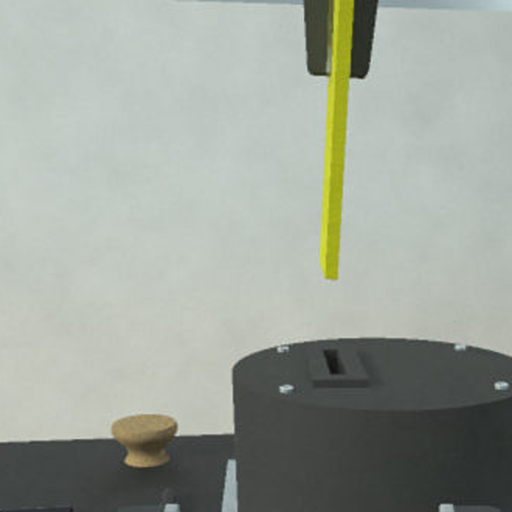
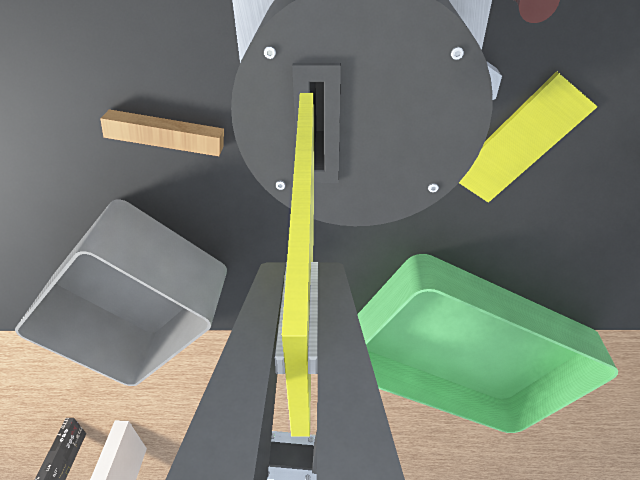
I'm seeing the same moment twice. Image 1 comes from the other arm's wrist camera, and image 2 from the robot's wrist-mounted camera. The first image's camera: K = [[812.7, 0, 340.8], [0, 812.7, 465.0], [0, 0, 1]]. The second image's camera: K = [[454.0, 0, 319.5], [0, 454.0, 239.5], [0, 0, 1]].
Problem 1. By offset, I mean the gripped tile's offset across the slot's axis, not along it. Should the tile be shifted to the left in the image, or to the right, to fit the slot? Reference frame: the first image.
It should be shifted to the right.
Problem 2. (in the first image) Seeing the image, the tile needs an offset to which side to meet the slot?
The right
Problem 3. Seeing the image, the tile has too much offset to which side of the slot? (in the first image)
The left
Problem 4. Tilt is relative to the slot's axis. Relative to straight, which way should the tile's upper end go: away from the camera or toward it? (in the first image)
Its upper end should go away from the camera.
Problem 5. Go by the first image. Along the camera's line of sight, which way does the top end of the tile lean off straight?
Toward the camera
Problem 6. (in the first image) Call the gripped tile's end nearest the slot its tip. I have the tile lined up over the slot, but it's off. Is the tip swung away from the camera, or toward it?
Away from the camera.
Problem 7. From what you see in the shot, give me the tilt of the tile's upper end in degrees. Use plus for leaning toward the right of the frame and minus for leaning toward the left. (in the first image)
3°
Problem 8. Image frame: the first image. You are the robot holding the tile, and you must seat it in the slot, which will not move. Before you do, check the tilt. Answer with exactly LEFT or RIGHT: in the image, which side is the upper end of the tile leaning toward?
RIGHT
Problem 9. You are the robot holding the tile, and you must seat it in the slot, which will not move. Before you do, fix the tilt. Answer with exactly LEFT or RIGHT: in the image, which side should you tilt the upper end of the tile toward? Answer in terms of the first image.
LEFT
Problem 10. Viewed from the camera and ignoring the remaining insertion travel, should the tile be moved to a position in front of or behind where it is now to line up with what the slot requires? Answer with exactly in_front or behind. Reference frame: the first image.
in_front
